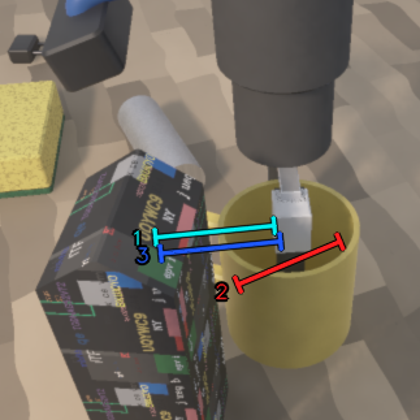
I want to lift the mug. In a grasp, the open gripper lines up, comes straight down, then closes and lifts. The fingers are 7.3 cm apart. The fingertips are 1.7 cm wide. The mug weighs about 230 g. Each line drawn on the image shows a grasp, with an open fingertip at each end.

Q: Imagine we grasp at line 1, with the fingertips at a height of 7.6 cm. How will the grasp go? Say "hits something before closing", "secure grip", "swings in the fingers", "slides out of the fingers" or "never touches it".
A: secure grip
